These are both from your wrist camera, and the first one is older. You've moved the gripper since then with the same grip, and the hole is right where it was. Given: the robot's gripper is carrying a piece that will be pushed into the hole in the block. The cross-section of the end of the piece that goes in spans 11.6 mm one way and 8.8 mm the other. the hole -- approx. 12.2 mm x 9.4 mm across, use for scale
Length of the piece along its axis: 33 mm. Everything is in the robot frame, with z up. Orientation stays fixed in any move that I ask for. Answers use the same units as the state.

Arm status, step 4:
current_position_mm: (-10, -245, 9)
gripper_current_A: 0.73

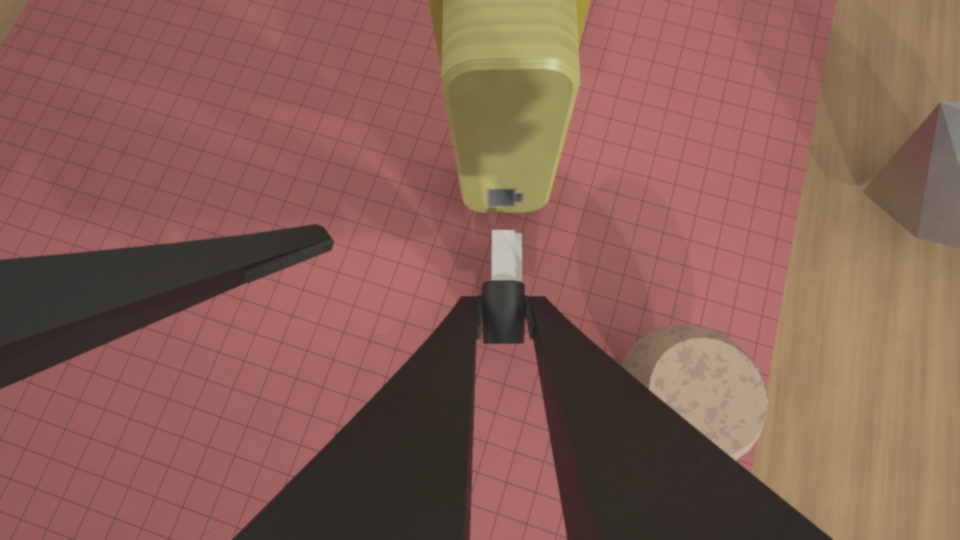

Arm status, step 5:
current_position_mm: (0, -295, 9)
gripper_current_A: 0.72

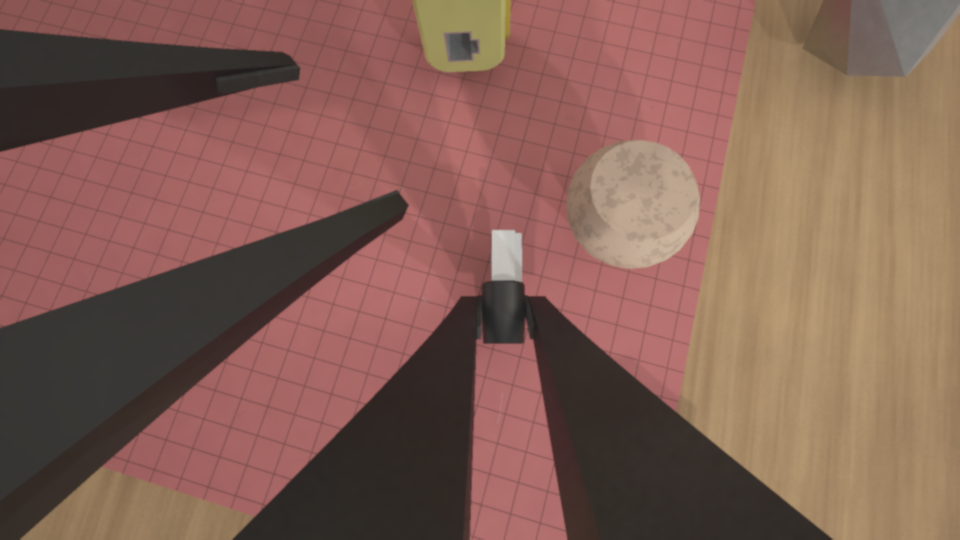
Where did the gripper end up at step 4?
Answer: (-10, -245, 9)

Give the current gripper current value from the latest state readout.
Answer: 0.72 A

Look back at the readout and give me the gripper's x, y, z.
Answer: (0, -295, 9)
